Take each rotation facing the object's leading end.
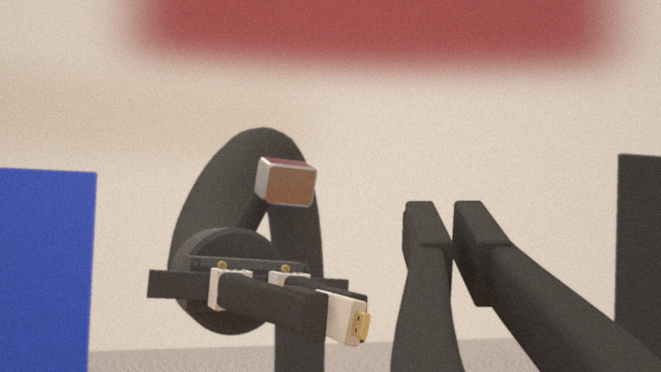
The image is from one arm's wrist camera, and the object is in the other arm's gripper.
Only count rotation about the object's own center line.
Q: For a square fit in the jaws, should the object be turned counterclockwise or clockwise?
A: Counterclockwise

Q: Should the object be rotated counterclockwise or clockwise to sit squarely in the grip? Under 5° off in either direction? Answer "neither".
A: Counterclockwise
